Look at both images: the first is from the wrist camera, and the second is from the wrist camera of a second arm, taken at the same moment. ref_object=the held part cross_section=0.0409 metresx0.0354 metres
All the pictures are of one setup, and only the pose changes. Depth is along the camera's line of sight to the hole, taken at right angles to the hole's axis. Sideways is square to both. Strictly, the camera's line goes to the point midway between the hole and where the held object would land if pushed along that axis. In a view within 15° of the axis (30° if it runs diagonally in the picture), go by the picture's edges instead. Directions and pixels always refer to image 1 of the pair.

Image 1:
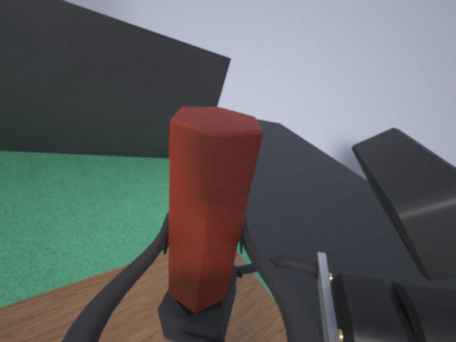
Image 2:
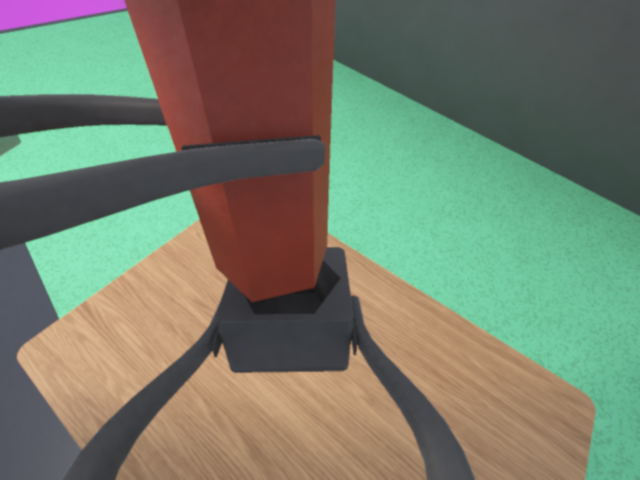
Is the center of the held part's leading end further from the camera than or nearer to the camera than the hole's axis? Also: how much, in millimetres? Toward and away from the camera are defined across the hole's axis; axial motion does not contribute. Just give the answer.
4.5 mm nearer
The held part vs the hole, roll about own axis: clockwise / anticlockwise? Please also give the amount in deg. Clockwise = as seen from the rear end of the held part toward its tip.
16° anticlockwise
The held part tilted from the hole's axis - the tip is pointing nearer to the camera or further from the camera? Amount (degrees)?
3° further

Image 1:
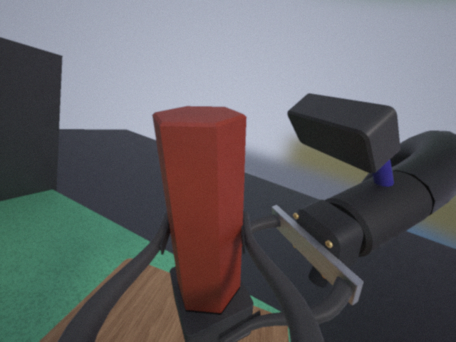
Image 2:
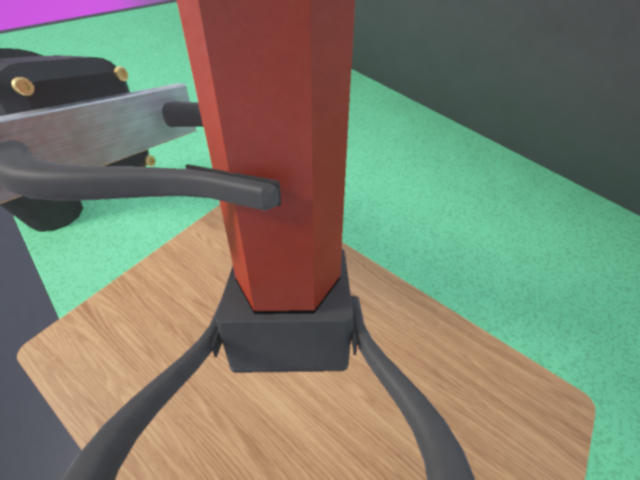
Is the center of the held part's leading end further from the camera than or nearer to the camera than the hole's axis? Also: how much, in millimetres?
0.0 mm
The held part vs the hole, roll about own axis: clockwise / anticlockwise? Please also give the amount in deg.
0°
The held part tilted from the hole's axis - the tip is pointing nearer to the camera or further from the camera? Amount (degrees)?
0°

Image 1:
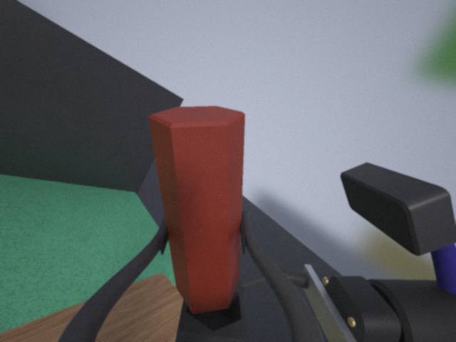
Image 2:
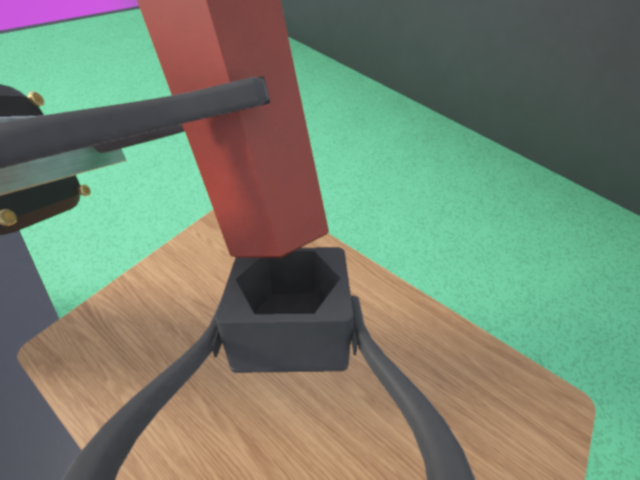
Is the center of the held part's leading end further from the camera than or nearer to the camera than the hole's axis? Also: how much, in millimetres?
3.3 mm nearer
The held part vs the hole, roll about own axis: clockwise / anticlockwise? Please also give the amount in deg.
22° clockwise
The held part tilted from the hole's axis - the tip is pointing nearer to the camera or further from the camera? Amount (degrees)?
13° further

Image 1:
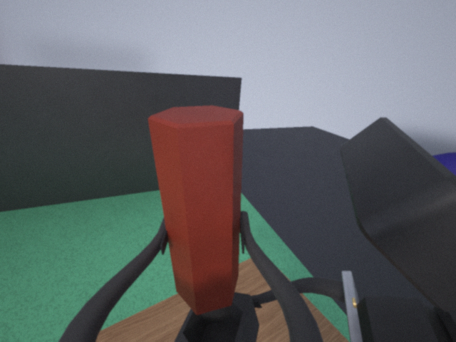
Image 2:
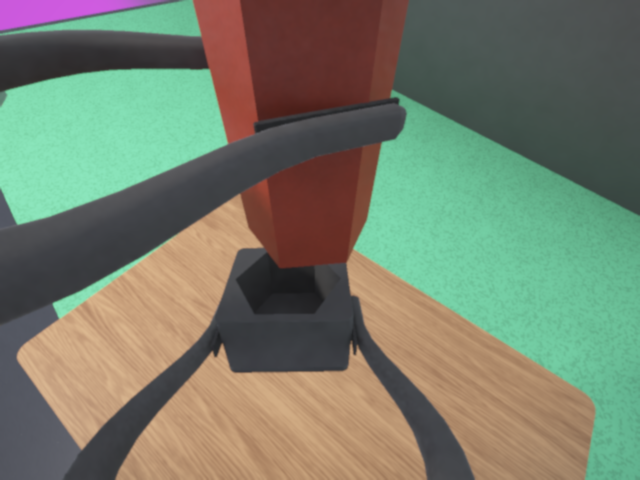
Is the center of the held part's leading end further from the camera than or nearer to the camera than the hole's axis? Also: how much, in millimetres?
6.1 mm further
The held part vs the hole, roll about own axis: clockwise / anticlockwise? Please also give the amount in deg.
5° anticlockwise
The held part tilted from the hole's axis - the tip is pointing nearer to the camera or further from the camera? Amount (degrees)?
10° further
